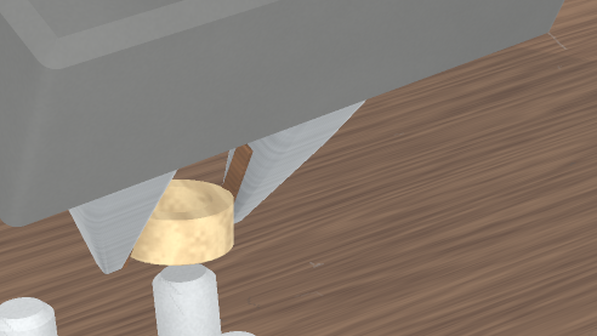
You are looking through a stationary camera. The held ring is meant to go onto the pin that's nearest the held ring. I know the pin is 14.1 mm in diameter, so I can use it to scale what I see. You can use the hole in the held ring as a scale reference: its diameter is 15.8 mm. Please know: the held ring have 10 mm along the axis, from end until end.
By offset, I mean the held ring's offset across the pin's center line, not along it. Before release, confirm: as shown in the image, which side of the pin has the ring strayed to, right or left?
Left
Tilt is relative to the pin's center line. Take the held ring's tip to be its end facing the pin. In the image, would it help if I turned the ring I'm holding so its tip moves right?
Yes
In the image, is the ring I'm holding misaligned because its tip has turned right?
No
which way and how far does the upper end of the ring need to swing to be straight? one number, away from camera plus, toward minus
-3°
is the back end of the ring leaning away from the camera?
yes
